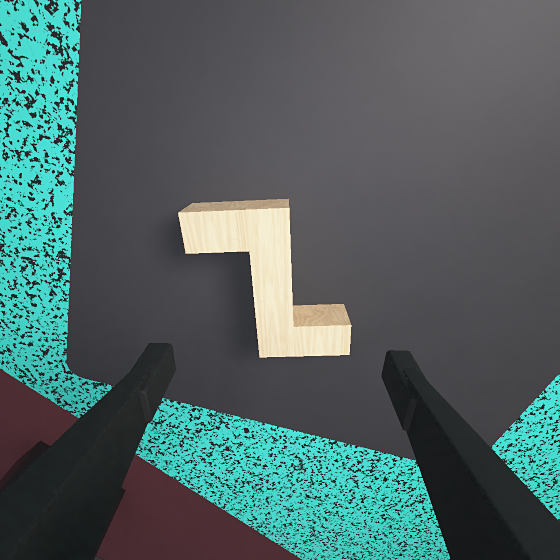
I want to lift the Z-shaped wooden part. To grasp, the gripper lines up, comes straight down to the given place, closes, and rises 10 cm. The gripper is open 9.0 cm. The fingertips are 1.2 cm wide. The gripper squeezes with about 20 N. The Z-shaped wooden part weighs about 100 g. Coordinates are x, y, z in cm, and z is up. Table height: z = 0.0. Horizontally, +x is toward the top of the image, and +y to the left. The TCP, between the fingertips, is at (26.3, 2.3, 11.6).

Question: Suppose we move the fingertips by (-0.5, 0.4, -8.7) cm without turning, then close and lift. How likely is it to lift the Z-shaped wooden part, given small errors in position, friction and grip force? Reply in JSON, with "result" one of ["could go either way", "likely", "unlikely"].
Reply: {"result": "could go either way"}

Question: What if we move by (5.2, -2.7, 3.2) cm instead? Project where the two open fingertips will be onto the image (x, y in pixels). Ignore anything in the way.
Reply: (208, 277) and (549, 287)

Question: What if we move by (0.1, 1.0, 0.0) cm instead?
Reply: (150, 354) and (359, 360)
